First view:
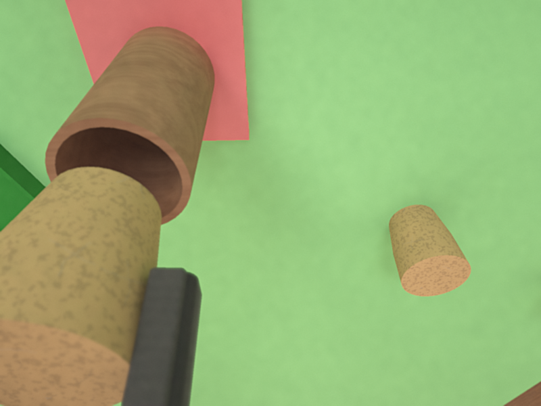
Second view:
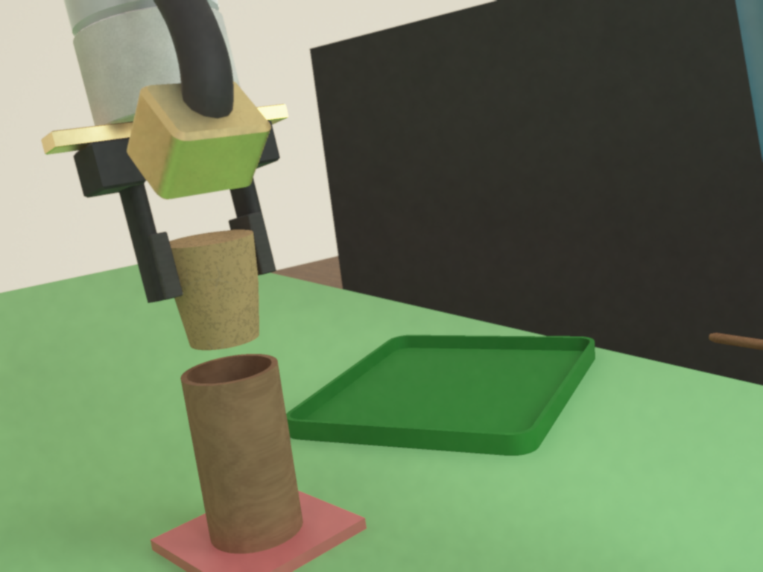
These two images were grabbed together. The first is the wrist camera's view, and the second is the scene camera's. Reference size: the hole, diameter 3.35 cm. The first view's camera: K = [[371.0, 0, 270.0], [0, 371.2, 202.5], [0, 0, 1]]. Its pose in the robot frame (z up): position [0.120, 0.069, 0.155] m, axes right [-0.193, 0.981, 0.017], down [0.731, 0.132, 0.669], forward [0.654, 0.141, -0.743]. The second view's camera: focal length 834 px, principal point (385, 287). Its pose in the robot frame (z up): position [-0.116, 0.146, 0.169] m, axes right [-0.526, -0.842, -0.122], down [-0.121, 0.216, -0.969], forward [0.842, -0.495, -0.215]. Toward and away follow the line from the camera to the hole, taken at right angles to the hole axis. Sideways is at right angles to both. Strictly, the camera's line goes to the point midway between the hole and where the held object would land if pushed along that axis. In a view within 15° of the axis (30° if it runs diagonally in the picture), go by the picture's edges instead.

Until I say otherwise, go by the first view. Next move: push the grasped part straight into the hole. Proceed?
Yes. It's lined up and straight, so push it straight in.
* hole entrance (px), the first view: (120, 180)
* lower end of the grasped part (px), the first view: (106, 211)
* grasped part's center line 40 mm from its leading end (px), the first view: (32, 371)
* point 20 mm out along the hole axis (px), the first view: (96, 233)
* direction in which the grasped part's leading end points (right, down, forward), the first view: [-0.02, -0.66, 0.75]
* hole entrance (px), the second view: (229, 368)
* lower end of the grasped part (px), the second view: (224, 339)
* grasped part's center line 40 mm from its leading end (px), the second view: (208, 239)
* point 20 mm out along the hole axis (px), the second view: (221, 320)
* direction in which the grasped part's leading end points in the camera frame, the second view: [0.12, 0.97, 0.22]
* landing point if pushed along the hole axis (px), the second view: (229, 368)
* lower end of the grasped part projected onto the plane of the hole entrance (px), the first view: (119, 180)
